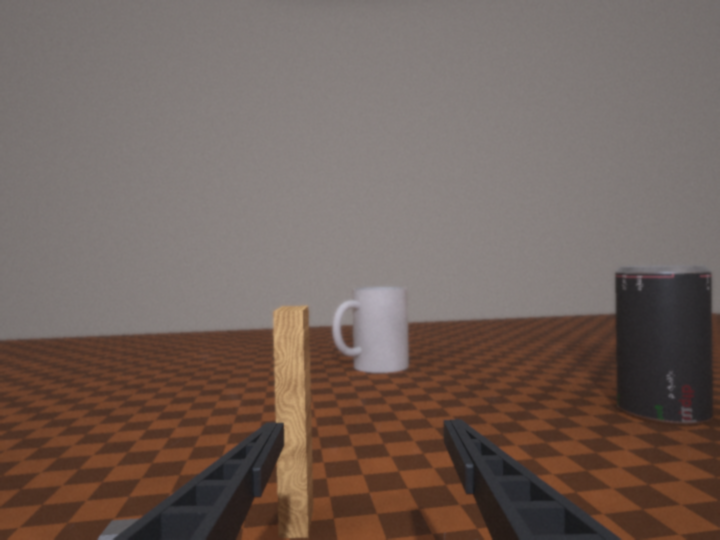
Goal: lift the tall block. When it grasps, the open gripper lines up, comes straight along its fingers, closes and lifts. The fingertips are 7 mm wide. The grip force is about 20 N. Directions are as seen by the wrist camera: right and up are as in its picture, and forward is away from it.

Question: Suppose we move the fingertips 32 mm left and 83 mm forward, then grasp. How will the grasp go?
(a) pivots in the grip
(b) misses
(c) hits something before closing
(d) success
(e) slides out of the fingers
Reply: d
